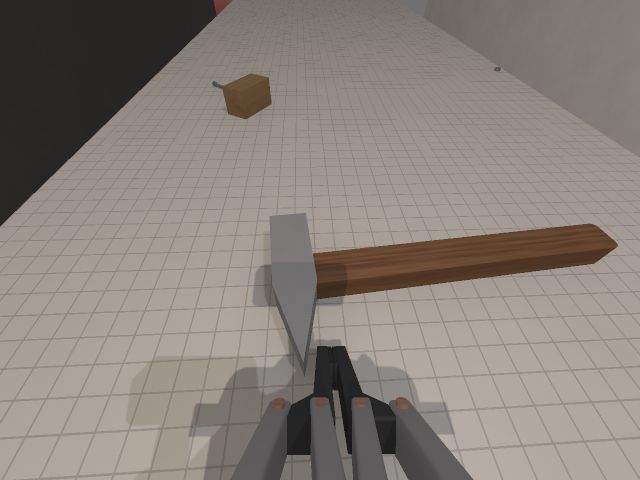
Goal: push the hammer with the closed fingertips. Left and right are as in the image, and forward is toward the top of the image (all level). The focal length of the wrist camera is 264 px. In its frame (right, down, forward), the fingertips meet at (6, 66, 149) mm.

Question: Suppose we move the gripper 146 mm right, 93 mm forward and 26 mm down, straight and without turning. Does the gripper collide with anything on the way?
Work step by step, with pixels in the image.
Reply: Path of the gripper's tip: (331, 357) to (493, 257)
Height above the table: 12 mm to -14 mm
After 49 mm, a finger hits the table at (403, 330).
Answer: Yes.
